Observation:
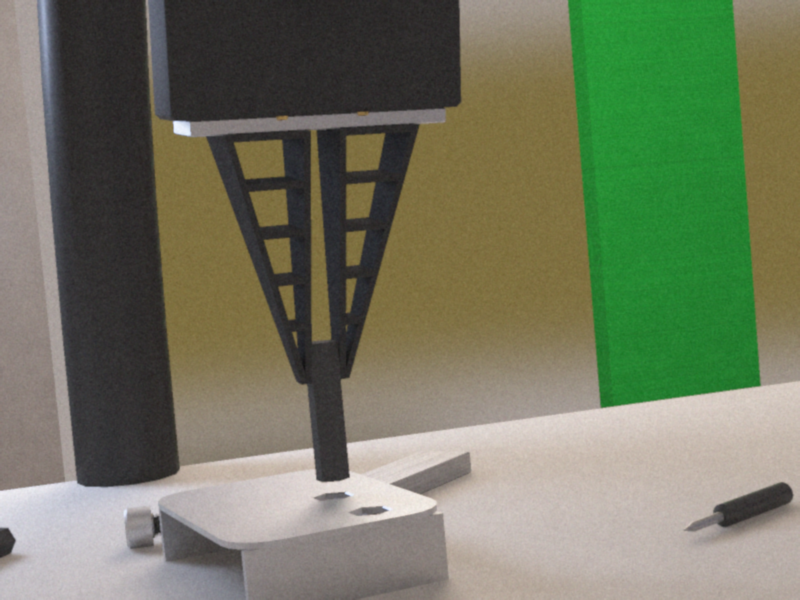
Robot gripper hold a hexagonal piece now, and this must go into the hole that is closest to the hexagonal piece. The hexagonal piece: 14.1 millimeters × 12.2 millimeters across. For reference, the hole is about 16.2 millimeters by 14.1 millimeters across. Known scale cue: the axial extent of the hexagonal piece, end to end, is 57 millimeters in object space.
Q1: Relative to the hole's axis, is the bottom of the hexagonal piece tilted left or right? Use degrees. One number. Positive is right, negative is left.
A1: 0.1
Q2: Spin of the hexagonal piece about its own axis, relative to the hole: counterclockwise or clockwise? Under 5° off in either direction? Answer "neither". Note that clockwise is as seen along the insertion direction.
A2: neither
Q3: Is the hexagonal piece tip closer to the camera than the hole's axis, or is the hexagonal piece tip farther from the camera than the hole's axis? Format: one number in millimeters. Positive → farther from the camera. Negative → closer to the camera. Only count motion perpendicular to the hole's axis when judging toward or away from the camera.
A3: 0.4
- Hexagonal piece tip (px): [333, 478]
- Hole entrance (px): [333, 496]
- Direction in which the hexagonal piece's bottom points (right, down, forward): [0.09, 0.99, 0.06]
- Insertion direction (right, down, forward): [0.09, 0.99, 0.06]
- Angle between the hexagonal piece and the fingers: 8.5°
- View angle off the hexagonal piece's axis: 79.2°
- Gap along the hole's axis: 7.1 mm
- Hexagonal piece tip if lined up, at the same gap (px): [331, 479]
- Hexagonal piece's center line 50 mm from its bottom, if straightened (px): [321, 358]
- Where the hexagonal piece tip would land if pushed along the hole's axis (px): [334, 496]
